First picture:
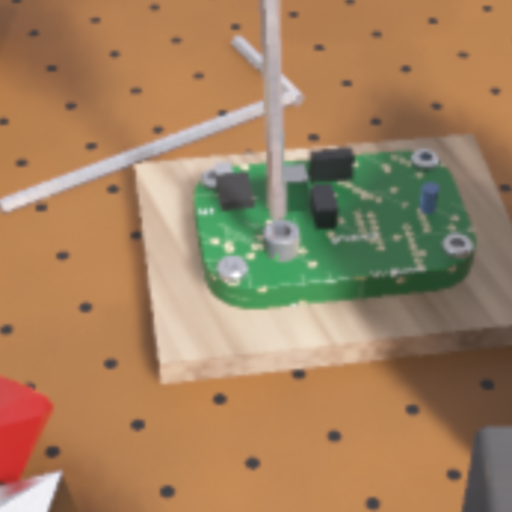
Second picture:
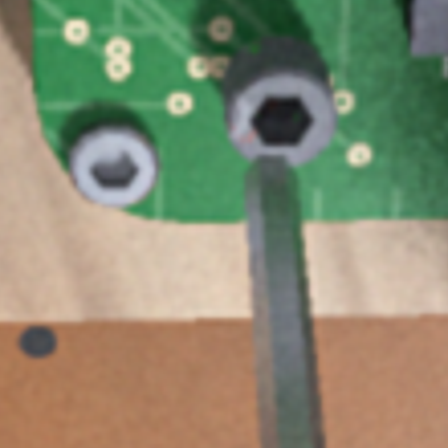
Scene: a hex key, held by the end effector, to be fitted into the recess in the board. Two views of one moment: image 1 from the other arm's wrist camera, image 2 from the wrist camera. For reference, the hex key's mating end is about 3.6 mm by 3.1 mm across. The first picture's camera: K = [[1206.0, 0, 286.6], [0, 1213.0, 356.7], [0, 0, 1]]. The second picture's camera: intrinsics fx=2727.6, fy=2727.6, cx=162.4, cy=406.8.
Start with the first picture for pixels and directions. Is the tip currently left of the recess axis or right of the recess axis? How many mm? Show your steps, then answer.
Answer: Tip at [277, 215], recess at [281, 230]
Gap along the axis ≈ 5.4 mm
Pushed straight in, it lands at [277, 235]
Its miss has a component of 4.3 px left
Scale that way ≈ 4.73 px/mm
Offset = 4.3 / 4.73 = 0.9 mm
=> 0.9 mm left
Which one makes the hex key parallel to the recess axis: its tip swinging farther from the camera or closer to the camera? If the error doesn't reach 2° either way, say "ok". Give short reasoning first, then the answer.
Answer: Tip at [277, 215]
30 mm back along its center line: [272, 90]
If it were straight, that would be at [280, 95]
The difference has a component of 5.5 px farther from the camera
At about 3.18 px/mm, that's 5.5 / 3.18 = 1.7 mm
Its rear end leans asin(1.7 / 30) = 3° that way, so its tip points closer to the camera
=> farther
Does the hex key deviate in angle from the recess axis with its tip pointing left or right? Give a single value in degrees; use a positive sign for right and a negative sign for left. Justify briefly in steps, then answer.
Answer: Tip at [277, 215]
30 mm back along its center line: [272, 90]
If it were straight, that would be at [280, 95]
The difference has a component of 7.6 px left
At about 5.27 px/mm, that's 7.6 / 5.27 = 1.4 mm
Its rear end leans asin(1.4 / 30) = 3° that way, so its tip points right
=> +3
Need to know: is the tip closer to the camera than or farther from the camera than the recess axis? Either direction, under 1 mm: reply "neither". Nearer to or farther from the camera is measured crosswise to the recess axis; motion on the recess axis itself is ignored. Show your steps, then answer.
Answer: The first picture: tip at [277, 215], recess at [281, 230]
The second picture: tip at [270, 175], recess at [281, 121]
Let g be the gap along the axis, d the offset away from the first picture's camera, and s the offset to the right in the first picture
s ≈ -0.9 mm
In the first picture it looks 3.1 mm out along the axis: 0.74 g + 0.67 d = 3.1
In the second picture it looks 3.4 mm out along the axis: 0.46 g - 0.84 d + 0.3 s = 3.4
Solving: g = 5.4 mm, d = -1.4 mm
=> closer
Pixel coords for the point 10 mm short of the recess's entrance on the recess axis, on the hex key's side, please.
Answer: [282, 194]
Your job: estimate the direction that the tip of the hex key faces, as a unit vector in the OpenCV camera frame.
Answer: [0.03, 0.71, 0.70]
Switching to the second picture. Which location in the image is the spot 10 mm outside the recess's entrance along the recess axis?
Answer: [293, 192]
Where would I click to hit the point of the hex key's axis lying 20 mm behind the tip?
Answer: [282, 314]
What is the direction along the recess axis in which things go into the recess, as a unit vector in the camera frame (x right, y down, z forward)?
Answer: [-0.04, -0.54, 0.84]
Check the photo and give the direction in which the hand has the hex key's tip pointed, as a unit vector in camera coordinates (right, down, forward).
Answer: [0.00, -0.49, 0.87]
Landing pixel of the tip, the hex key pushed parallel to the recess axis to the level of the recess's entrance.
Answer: [264, 137]
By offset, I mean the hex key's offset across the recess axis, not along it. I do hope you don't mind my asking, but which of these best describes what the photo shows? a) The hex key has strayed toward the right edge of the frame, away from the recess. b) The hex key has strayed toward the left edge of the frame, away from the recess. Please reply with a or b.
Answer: b
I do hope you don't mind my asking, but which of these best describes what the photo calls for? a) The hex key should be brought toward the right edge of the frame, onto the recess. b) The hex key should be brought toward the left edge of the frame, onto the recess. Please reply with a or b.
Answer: a
